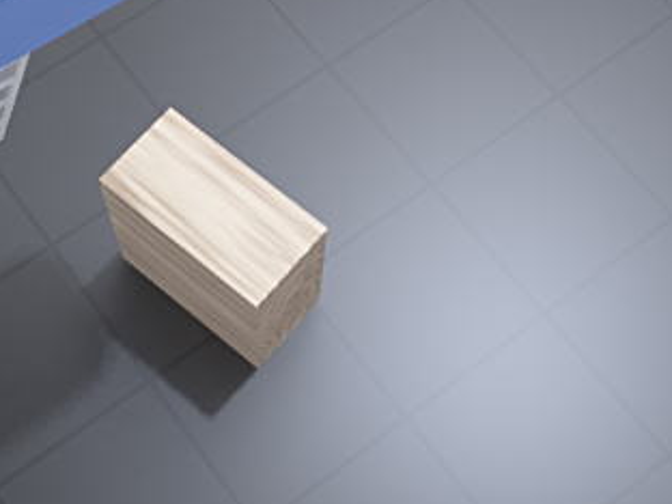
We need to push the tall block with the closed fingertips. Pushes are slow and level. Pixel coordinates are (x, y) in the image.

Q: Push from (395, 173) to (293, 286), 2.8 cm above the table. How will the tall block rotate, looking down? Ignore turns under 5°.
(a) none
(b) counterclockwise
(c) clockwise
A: c
